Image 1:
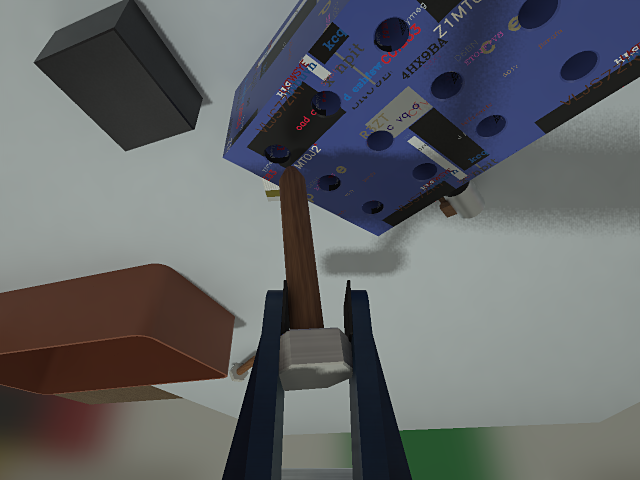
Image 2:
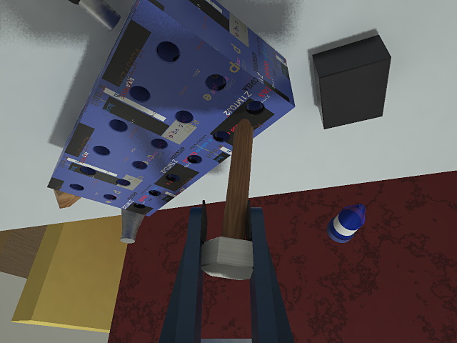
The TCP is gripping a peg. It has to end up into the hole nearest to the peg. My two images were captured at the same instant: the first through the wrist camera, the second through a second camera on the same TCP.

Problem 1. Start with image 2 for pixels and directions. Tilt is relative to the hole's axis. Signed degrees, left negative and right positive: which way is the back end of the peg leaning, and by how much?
-6°
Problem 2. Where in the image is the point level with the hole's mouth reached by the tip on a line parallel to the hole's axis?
(244,109)
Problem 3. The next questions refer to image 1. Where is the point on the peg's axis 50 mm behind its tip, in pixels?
(302,288)
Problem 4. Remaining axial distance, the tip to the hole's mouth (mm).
8.9 mm
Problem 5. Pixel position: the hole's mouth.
(277,155)
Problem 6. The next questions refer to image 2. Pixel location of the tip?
(244,121)
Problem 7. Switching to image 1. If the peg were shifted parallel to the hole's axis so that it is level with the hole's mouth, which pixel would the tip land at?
(291,153)
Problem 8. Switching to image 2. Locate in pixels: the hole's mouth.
(254,108)
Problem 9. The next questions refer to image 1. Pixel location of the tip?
(290,170)
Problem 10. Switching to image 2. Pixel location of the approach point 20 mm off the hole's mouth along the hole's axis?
(257,136)
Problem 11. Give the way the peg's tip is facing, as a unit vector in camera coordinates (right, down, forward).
[0.11, -0.84, 0.54]
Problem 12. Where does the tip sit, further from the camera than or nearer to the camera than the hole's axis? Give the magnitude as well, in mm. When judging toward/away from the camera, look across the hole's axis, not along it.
Further, 0.3 mm
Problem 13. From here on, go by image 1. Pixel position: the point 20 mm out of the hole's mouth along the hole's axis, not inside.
(274,194)
